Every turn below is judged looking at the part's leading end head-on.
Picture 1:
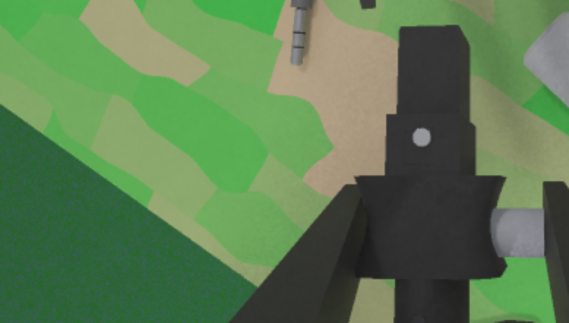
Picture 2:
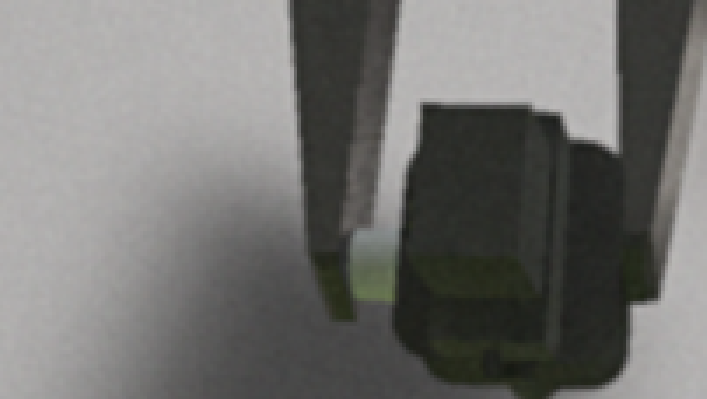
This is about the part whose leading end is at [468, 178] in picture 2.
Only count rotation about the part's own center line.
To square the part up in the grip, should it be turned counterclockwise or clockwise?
counterclockwise
